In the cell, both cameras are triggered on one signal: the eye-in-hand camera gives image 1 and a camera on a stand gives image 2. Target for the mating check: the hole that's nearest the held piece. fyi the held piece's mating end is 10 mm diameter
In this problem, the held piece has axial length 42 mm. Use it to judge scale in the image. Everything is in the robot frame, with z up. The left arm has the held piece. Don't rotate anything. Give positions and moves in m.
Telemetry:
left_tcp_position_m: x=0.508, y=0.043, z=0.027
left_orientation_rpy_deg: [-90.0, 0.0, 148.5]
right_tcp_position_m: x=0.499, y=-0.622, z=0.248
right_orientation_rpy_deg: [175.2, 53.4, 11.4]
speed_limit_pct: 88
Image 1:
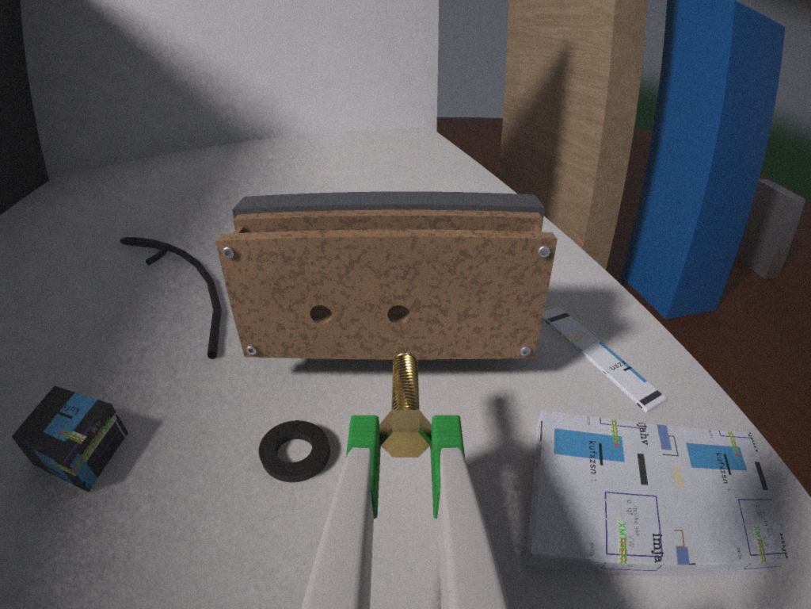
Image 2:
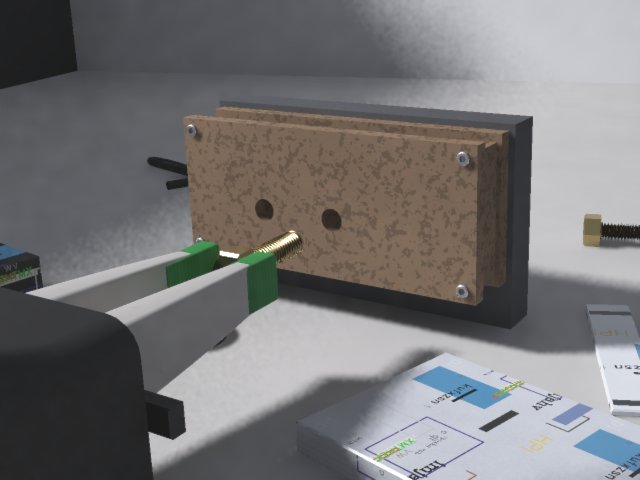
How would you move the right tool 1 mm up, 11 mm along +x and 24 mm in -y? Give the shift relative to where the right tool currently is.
x=0.011, y=-0.024, z=0.001
